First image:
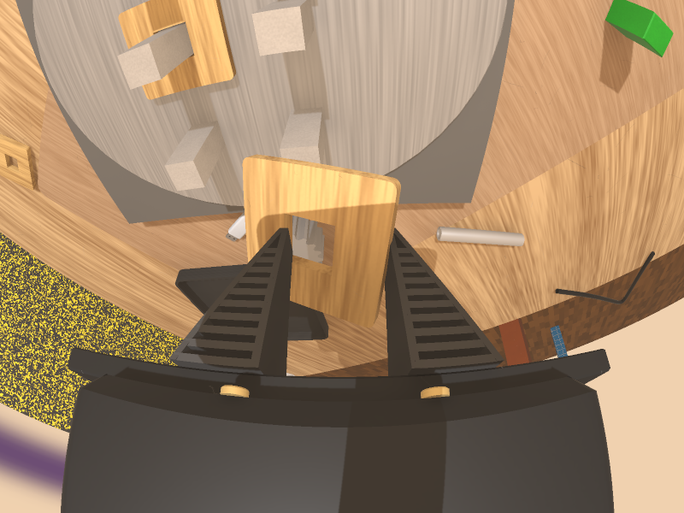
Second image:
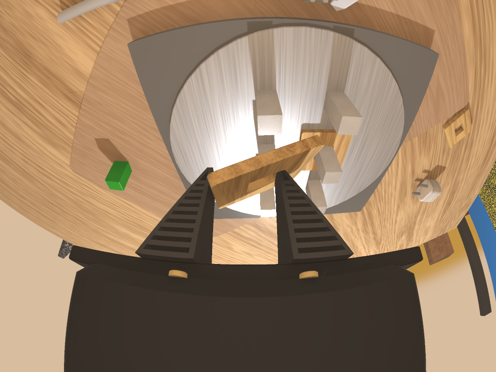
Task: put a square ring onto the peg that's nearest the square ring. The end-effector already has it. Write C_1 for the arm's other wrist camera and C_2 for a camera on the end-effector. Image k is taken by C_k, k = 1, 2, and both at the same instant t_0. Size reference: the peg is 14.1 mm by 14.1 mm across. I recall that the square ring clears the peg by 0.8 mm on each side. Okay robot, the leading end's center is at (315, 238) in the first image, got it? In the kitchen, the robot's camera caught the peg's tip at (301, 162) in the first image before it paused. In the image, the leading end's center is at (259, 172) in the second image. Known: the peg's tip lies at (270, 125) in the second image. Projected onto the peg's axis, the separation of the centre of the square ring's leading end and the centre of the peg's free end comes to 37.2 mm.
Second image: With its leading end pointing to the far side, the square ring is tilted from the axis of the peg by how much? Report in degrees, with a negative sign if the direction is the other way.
-26

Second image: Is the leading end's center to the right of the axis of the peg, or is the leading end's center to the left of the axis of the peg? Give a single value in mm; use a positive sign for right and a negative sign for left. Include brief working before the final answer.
Leading end at (259, 172), peg at (270, 125)
Gap along the axis ≈ 37.2 mm
Pushed straight on, it lands at (257, 124)
Its miss has a component of 12.7 px left
Scale that way ≈ 1.74 px/mm
Offset = 12.7 / 1.74 = 7.3 mm
=> -7.3

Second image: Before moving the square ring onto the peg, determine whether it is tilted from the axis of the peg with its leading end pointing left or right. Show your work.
Leading end at (259, 172)
10 mm back along its center line: (269, 193)
If it were straight, that would be at (260, 191)
The difference has a component of 8.1 px right
At about 2.36 px/mm, that's 8.1 / 2.36 = 3.4 mm
Its back end leans asin(3.4 / 10) = 20° that way, so its leading end points left
=> left

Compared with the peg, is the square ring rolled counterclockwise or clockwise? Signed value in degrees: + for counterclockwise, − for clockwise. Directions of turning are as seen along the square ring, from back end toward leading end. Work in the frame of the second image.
-4

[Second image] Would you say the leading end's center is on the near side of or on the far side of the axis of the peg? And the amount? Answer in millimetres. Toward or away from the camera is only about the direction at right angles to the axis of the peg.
1.7 mm to the near side
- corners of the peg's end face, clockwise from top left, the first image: (279, 149), (318, 145), (322, 176), (286, 178)
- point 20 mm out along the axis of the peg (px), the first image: (295, 197)
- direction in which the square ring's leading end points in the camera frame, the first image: [0.39, -0.44, 0.81]
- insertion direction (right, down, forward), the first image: [0.00, -0.79, 0.61]
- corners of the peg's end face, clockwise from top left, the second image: (257, 115), (282, 115), (281, 134), (258, 135)
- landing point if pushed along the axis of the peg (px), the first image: (321, 164)
